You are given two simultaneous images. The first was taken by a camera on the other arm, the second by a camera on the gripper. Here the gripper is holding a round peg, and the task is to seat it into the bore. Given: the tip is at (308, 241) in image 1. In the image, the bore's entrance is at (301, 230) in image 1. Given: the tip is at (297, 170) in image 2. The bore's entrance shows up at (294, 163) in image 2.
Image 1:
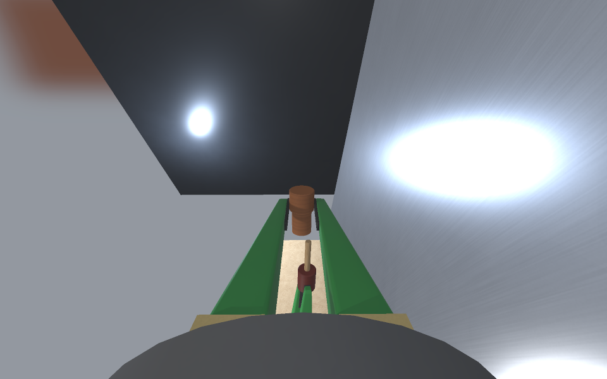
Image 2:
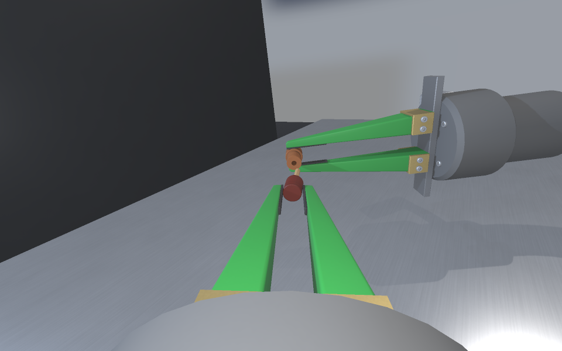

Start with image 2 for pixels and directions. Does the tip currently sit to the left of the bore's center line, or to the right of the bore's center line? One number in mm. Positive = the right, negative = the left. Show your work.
Tip at (297, 170), bore at (294, 163)
Gap along the axis ≈ 6.3 mm
Pushed straight in, it lands at (297, 167)
Its miss has a component of 3.5 px to the right
Scale that way ≈ 1.18 px/mm
Offset = 3.5 / 1.18 = 3.0 mm
Answer: 3.0
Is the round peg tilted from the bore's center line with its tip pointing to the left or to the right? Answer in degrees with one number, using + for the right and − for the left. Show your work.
Tip at (297, 170)
30 mm back along its center line: (293, 185)
If it were straight, that would be at (298, 186)
The difference has a component of 4.4 px to the left
At about 1.4 px/mm, that's 4.4 / 1.4 = 3.1 mm
Its back end leans asin(3.1 / 30) = 6° that way, so its tip points to the right
Answer: 6
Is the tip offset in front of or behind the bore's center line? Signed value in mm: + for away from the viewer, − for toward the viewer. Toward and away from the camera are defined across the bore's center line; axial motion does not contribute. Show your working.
Image 2: tip at (297, 170), bore at (294, 163)
Image 1: tip at (308, 241), bore at (301, 230)
Let g be the gap along the axis, d the offset away from image 2's camera, and s the offset to the right in image 2
s ≈ 3.0 mm
In image 2 it looks 6.1 mm out along the axis: 0.34 g + 0.94 d - 0.02 s = 6.1
In image 1 it looks 6.7 mm out along the axis: 0.85 g - 0.05 d + 0.52 s = 6.7
Solving: g = 6.3 mm, d = 4.3 mm
Answer: 4.3
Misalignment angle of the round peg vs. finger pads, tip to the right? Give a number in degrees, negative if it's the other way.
6
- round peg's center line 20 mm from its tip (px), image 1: (307, 263)
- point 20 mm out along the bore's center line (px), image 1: (301, 255)
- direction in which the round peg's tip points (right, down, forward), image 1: [0.03, -0.88, -0.48]
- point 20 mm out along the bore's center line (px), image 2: (294, 172)
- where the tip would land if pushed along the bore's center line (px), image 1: (308, 232)
